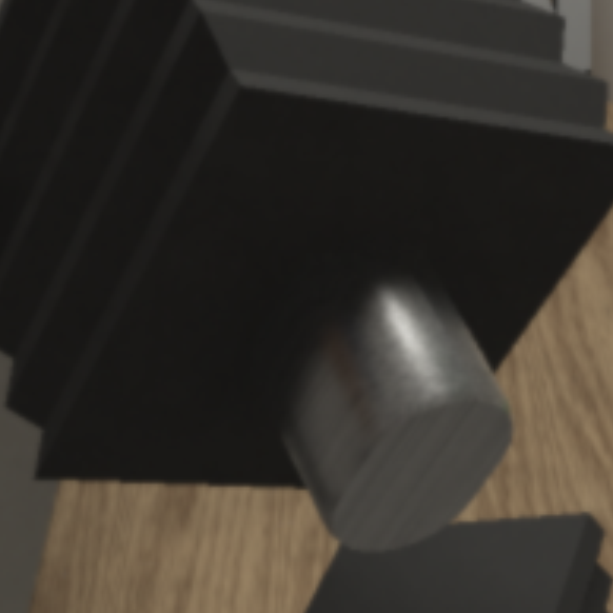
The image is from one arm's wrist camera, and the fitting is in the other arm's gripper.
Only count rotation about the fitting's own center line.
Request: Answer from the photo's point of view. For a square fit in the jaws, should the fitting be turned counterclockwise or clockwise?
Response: counterclockwise
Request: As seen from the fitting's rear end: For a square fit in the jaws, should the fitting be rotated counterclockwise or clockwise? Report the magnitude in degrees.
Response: clockwise, 31°
